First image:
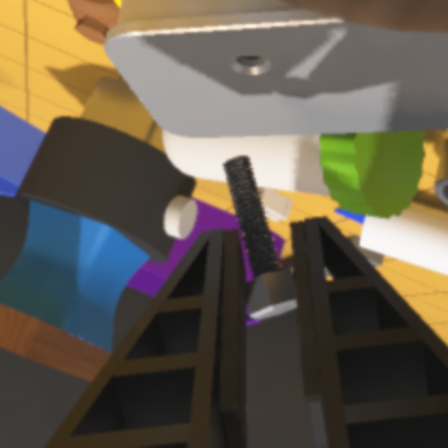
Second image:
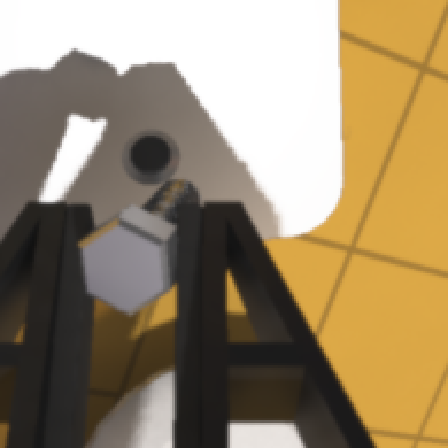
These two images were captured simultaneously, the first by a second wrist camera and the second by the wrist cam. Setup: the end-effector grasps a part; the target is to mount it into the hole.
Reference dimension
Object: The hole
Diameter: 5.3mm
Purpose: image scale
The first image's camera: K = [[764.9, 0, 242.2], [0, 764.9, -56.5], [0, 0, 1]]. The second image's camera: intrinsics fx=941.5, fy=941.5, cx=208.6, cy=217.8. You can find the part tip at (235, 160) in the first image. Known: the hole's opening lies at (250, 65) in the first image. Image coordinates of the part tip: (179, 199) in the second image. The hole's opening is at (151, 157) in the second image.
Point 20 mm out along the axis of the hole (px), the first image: (245, 177)
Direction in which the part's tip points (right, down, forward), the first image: [-0.27, -0.81, 0.51]
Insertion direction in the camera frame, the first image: [0.05, -0.81, 0.58]
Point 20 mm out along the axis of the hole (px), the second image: (165, 215)
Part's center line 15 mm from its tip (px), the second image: (146, 240)
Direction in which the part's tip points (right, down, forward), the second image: [0.18, -0.27, 0.95]
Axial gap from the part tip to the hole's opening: 17.0 mm
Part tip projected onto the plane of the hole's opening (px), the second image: (165, 152)
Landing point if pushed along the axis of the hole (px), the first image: (240, 66)
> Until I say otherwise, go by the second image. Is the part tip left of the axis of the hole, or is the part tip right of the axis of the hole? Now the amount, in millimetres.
2.0 mm right
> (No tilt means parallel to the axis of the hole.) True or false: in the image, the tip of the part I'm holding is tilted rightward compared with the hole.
True
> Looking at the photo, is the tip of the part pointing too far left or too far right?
It's pointing too far right.
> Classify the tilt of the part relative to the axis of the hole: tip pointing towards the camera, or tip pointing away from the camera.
Away
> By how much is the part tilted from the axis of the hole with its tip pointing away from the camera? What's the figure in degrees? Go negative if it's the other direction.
10
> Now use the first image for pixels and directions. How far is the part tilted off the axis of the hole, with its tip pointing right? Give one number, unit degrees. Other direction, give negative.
-18
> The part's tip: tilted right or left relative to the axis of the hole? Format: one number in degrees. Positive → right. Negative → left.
-18
